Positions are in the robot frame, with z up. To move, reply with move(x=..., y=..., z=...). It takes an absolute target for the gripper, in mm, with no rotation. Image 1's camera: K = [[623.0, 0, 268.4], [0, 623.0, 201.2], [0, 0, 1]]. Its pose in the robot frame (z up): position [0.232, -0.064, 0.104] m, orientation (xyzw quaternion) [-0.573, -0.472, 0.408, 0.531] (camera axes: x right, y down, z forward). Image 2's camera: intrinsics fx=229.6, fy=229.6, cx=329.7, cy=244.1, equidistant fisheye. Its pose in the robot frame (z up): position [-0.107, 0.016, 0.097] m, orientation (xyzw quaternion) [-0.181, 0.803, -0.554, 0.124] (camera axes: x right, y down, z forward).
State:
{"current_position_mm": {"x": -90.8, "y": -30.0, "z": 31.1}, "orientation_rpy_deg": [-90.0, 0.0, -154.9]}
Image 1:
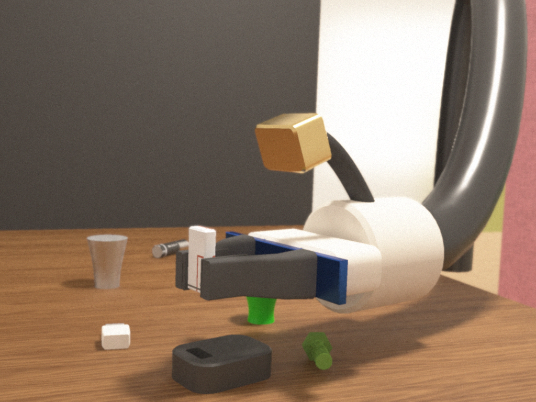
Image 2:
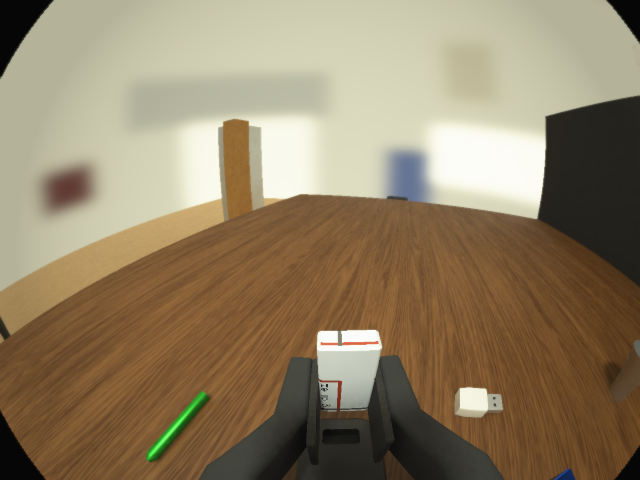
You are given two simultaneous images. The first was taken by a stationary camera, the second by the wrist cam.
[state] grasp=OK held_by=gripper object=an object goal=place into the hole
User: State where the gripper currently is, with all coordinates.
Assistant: {"x": -90.8, "y": -30.0, "z": 31.1}
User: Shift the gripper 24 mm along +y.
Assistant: move(x=-90.8, y=-6.0, z=31.1)
